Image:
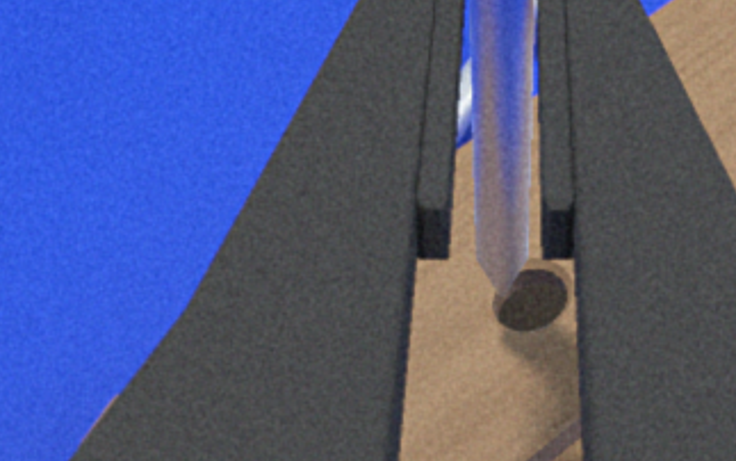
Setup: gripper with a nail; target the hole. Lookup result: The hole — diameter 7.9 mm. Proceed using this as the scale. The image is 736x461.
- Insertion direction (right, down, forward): [0.19, 0.74, 0.65]
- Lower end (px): [502, 293]
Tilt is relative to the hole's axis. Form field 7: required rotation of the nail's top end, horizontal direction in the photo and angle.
Left, 10°
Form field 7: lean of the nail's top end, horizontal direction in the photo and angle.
Right, 10°
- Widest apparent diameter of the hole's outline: 77 px
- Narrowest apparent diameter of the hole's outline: 60 px
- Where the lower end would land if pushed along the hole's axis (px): [511, 318]
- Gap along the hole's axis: 4.2 mm
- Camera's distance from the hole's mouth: 15.9 cm
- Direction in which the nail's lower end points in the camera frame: [-0.03, 0.67, 0.74]
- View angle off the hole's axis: 39 degrees
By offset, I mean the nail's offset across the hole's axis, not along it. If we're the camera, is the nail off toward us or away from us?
toward us
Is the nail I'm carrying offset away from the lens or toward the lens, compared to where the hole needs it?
It's offset toward the lens.
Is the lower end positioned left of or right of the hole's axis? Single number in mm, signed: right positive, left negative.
-2.4
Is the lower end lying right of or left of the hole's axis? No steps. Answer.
Left
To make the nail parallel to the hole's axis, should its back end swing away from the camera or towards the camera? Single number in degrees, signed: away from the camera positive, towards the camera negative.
+10
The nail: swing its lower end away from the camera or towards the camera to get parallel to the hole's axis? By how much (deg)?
Towards, 10 degrees
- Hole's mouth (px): [528, 295]
